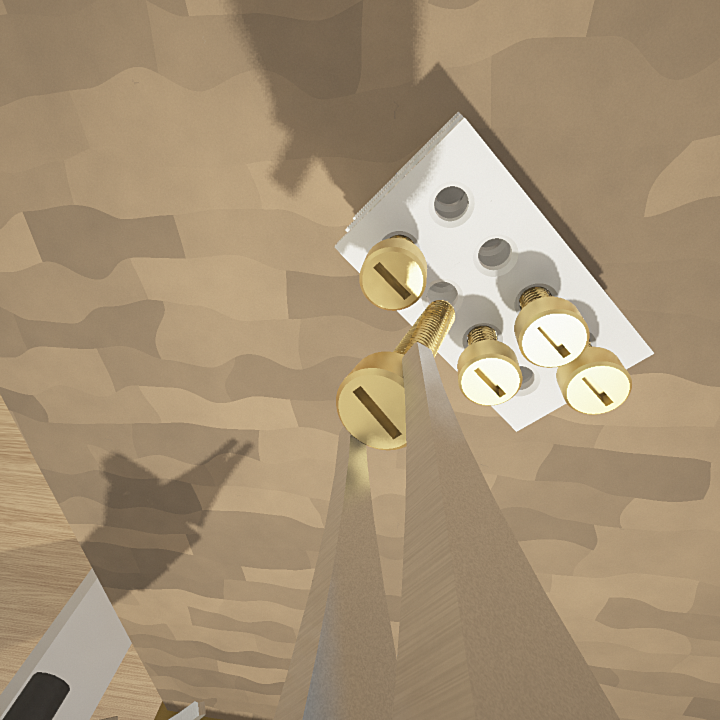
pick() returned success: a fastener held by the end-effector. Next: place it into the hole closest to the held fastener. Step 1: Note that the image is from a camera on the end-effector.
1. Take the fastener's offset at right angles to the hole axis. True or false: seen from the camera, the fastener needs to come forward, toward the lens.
True
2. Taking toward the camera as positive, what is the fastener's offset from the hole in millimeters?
-1.9 mm
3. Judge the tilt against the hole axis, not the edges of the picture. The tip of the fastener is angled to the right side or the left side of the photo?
It is angled to the right side.
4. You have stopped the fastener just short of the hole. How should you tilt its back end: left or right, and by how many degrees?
Right, 11°
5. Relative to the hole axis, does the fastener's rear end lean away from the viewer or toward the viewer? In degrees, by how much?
7 degrees toward
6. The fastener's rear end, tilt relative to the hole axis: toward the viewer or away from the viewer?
Toward
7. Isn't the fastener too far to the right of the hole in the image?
No
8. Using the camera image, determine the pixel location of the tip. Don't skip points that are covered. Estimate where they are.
[440, 313]
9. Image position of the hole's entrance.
[442, 298]
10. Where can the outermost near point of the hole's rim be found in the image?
[442, 283]
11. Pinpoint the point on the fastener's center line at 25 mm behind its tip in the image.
[426, 335]
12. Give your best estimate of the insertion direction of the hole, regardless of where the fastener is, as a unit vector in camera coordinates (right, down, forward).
[0.15, -0.50, 0.85]
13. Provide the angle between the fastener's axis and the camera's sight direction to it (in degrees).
21
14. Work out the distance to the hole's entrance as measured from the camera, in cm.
19.2 cm
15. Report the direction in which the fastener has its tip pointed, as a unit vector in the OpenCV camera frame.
[0.35, -0.38, 0.86]
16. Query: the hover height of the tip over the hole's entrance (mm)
11.1
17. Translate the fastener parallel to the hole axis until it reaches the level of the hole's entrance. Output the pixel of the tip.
[440, 302]
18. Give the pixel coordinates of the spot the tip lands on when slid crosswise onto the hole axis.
[442, 309]
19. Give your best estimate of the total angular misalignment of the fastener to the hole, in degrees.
13
